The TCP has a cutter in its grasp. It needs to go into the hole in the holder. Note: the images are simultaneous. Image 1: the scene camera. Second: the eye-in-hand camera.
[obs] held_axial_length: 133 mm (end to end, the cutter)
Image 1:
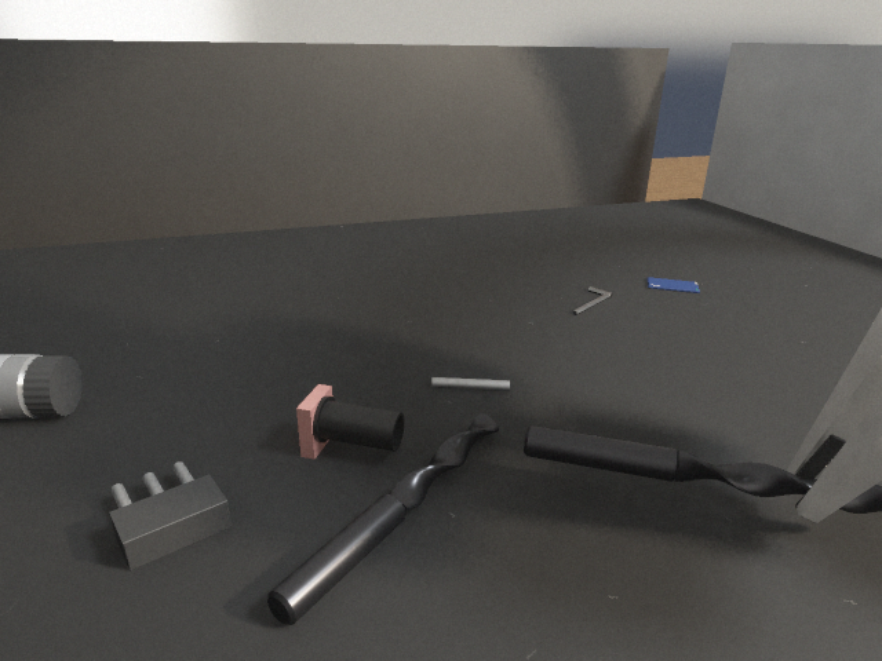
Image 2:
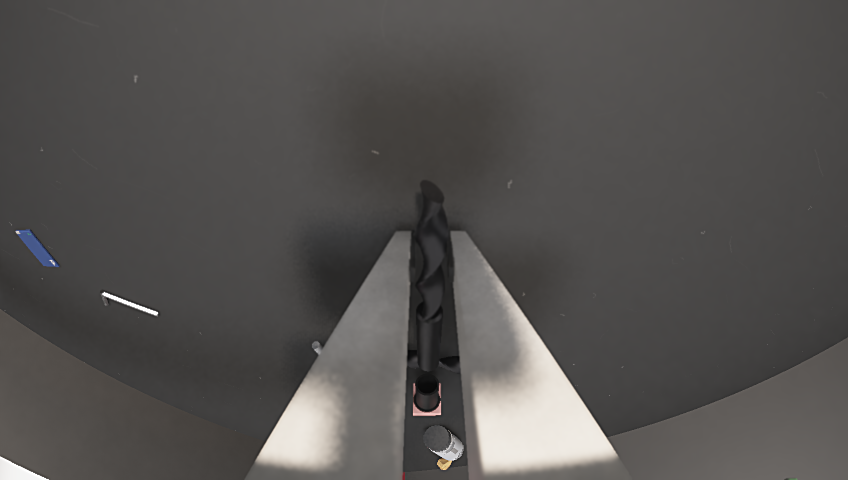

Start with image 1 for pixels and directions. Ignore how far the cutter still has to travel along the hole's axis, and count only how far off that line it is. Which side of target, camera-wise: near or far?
Near.
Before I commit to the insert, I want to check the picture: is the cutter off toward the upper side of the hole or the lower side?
It's off toward the upper side in the picture.
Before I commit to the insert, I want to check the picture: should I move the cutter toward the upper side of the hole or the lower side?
Move it toward the lower side in the picture.
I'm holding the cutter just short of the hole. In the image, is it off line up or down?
up
